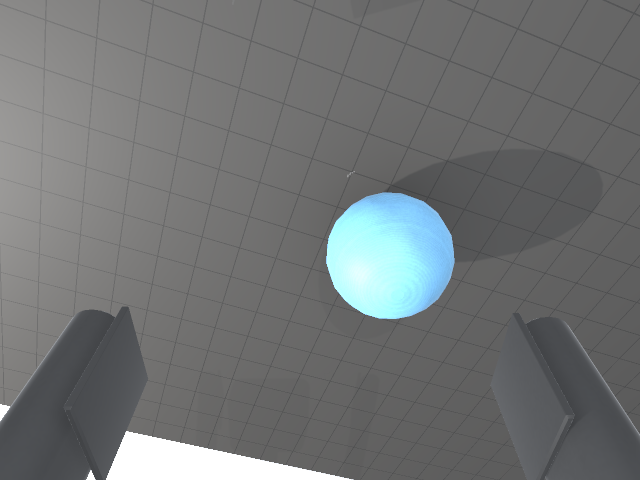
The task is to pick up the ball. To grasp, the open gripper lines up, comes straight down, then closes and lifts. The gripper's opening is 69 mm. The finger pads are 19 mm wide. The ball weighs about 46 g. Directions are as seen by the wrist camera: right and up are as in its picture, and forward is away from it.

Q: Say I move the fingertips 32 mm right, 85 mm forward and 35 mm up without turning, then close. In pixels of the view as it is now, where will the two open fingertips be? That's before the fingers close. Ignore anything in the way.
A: (313, 200) and (495, 203)

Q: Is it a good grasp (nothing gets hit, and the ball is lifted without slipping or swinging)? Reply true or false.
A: false

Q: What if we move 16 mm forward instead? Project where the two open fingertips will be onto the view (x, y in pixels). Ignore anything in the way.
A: (167, 328) and (472, 333)
